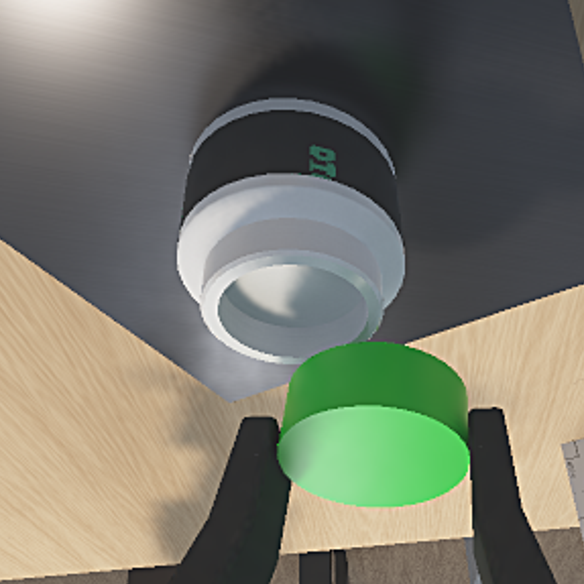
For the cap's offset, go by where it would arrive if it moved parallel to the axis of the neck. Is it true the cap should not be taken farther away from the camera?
Yes
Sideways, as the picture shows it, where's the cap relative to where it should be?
Too far right
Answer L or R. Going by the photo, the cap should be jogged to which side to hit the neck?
L
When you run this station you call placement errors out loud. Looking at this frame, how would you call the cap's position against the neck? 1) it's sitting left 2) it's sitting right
2
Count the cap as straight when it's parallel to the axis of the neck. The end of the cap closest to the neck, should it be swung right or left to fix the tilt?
It should be swung left.
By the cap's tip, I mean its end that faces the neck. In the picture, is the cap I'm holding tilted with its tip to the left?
No
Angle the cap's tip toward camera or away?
toward
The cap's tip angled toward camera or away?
away
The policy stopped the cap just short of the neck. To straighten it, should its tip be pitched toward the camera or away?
Its tip should be pitched toward the camera.
